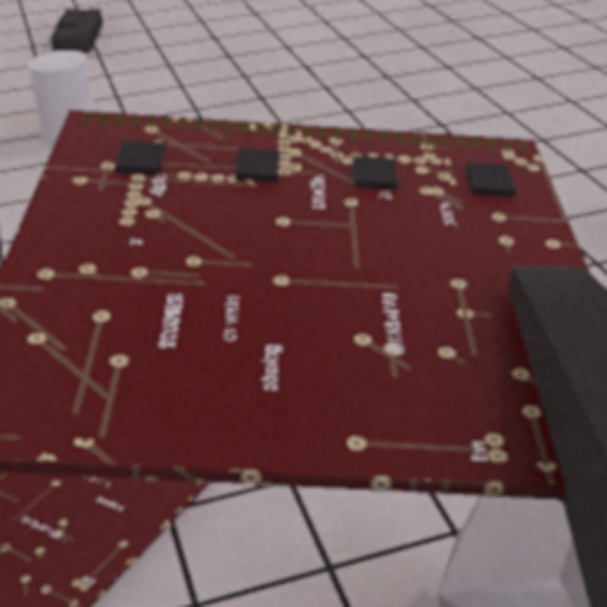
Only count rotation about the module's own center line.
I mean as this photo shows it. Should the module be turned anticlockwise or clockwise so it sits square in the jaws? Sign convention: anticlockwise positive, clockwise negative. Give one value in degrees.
4.2

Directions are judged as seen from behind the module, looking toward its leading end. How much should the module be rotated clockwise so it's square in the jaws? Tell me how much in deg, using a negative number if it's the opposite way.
-4.2

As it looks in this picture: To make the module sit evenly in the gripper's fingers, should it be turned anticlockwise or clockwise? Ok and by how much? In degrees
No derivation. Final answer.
anticlockwise, 4.2°
